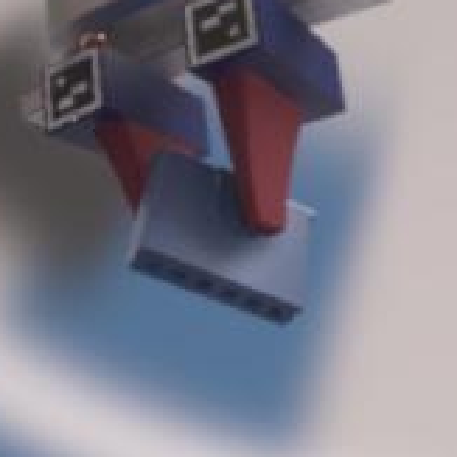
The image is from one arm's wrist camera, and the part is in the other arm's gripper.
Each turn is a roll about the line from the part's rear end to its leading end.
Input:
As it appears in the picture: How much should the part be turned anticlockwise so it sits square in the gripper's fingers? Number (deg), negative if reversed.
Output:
-32
